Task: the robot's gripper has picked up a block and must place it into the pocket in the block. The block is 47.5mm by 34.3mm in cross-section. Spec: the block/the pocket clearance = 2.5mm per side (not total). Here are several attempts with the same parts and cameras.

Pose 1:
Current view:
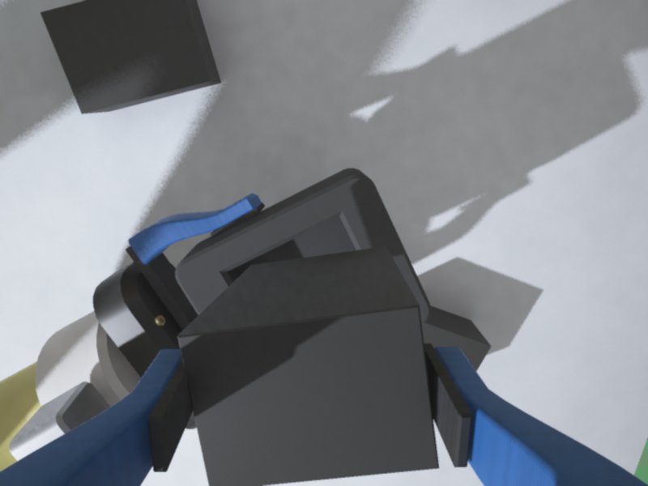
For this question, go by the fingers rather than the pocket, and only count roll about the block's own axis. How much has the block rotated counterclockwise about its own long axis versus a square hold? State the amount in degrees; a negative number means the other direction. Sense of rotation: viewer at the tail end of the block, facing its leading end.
+9
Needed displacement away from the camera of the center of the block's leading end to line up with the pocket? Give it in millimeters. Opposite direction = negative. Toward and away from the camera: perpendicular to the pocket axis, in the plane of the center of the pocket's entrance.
+4.2
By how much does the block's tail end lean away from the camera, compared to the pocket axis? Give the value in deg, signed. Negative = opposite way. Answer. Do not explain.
-6
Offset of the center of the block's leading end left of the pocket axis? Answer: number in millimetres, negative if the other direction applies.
-7.9
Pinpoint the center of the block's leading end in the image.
[325, 302]

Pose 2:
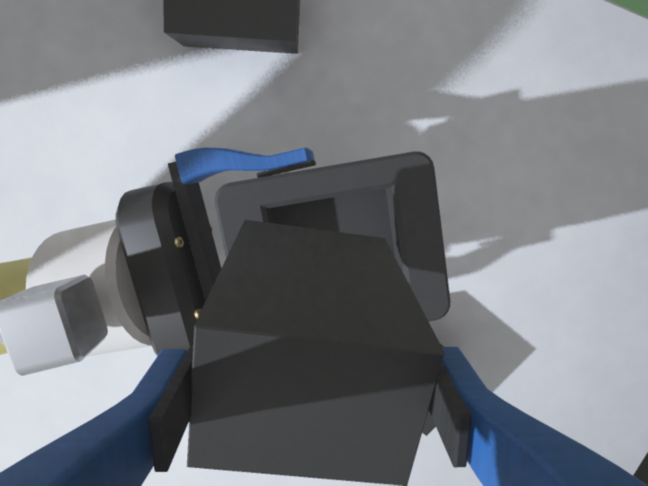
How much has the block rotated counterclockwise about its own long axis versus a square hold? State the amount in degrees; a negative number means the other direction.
-8
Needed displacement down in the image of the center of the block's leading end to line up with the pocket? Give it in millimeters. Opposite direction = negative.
-5.2
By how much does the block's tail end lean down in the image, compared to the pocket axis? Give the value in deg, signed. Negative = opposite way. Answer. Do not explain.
+10
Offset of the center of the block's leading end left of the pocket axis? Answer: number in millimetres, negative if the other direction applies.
+11.1
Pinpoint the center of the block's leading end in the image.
[308, 274]

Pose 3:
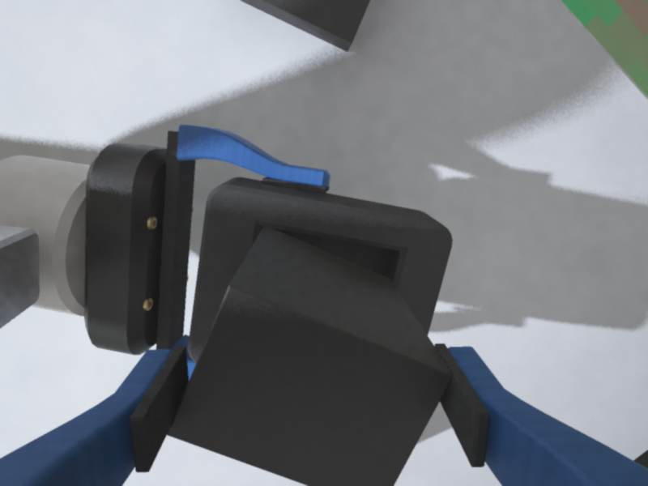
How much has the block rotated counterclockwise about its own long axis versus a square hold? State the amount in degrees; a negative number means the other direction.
-24
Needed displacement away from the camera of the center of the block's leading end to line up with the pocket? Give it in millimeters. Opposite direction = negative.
+1.5
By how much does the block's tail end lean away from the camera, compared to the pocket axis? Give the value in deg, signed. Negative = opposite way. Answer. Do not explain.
-2
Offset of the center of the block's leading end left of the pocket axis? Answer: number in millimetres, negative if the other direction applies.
+4.9
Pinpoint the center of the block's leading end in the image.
[308, 295]

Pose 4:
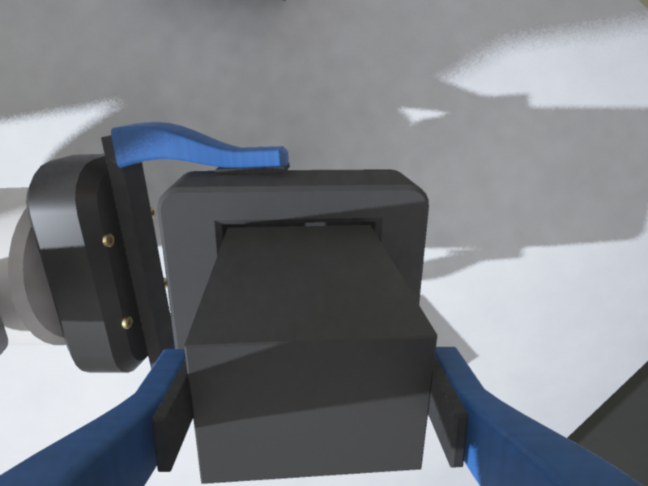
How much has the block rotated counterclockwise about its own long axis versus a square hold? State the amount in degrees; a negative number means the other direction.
0
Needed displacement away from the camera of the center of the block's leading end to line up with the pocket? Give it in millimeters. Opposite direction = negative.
+2.5
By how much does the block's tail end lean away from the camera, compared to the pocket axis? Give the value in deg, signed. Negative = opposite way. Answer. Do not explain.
0
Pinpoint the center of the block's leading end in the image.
[300, 272]

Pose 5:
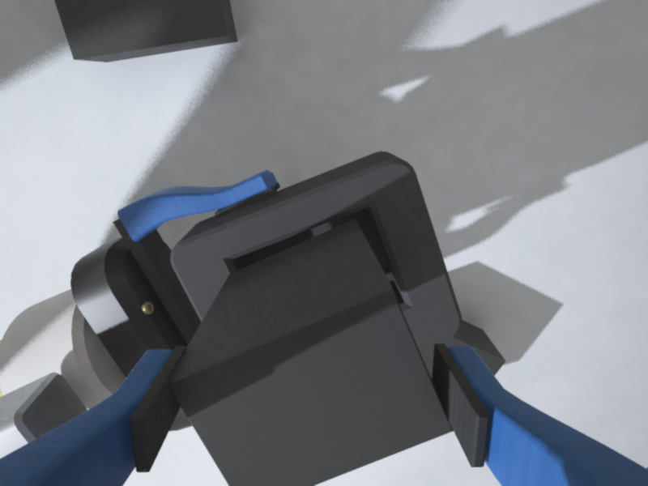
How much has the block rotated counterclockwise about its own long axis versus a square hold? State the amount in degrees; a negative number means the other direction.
+24
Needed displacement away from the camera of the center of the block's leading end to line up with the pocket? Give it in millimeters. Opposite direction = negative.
-0.5
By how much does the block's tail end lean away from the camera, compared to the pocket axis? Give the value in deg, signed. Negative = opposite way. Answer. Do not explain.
-3
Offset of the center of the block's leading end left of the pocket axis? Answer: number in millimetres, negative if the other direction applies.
+2.9
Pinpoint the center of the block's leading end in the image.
[312, 289]

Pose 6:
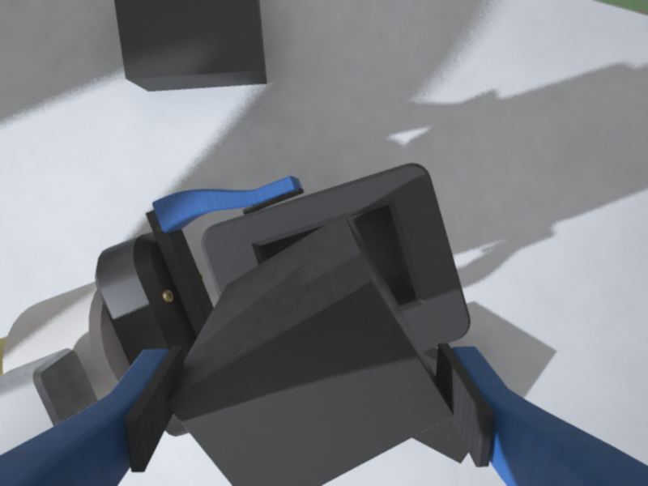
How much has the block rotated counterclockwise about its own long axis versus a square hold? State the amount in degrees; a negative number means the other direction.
+32
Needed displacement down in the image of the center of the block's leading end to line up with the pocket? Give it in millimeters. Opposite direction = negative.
-3.0
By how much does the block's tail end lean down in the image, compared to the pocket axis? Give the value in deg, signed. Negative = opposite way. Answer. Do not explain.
+8
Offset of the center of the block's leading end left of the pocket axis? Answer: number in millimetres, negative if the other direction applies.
+11.5
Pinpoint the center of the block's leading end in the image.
[310, 289]

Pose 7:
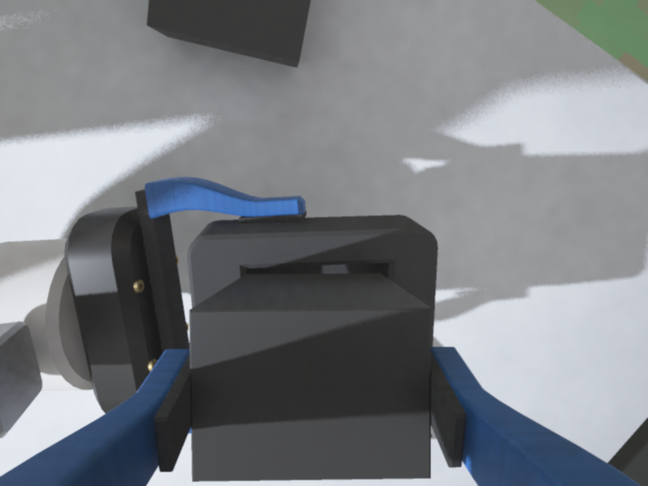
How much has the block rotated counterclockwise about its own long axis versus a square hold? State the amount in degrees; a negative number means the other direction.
0
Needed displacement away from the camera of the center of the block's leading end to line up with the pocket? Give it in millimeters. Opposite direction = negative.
+2.2
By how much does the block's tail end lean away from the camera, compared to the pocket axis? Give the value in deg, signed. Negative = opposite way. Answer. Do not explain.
-13
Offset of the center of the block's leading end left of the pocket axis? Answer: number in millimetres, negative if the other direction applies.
+2.5
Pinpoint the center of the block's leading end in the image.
[313, 321]

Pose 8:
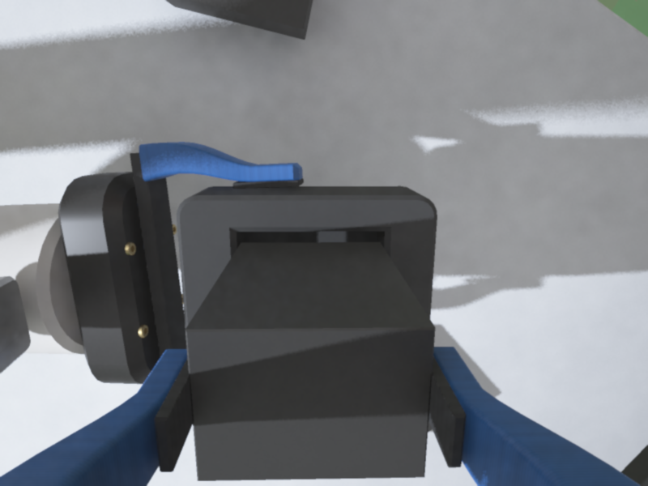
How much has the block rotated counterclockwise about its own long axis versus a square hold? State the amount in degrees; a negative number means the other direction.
0
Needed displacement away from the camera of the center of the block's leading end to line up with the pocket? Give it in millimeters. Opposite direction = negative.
0.0
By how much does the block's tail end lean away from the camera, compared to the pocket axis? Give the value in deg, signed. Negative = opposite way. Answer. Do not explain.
0
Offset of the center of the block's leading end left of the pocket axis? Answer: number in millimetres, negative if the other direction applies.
0.0
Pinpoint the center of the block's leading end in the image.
[311, 289]
